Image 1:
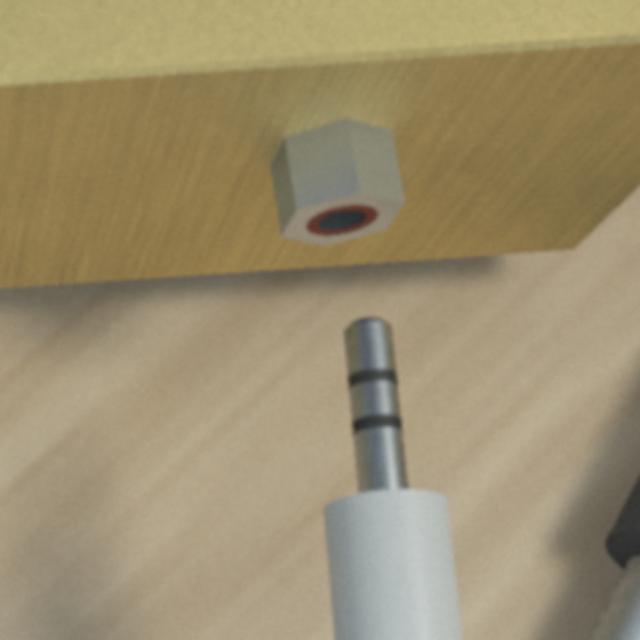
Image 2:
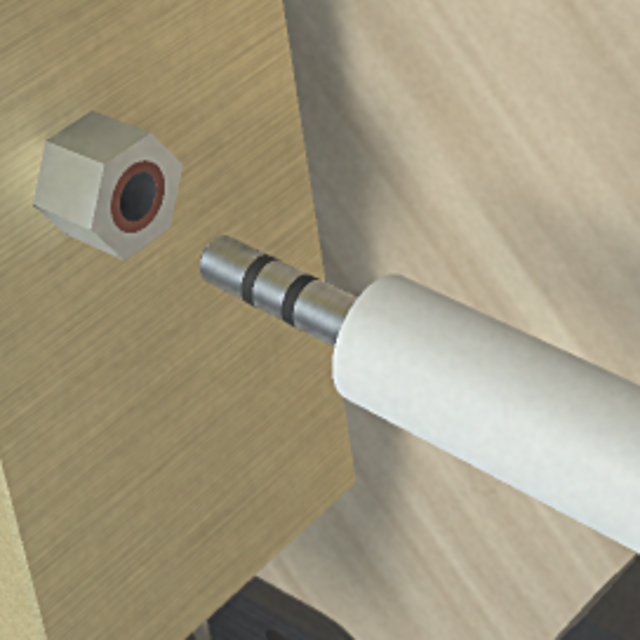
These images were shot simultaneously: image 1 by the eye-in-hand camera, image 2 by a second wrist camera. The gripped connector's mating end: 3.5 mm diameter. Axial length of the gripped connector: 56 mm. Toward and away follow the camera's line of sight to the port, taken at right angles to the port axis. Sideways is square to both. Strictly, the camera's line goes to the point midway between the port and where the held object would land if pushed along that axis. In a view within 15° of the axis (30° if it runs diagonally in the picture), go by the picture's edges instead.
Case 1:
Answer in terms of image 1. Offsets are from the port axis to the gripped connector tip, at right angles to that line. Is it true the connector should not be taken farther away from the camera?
No

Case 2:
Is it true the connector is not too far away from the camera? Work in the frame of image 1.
Yes

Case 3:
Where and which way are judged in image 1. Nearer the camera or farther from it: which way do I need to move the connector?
Farther from it.

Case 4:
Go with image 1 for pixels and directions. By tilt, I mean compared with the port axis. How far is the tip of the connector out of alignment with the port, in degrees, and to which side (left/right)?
4 degrees, right

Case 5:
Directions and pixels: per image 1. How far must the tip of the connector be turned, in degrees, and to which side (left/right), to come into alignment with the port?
4 degrees, left
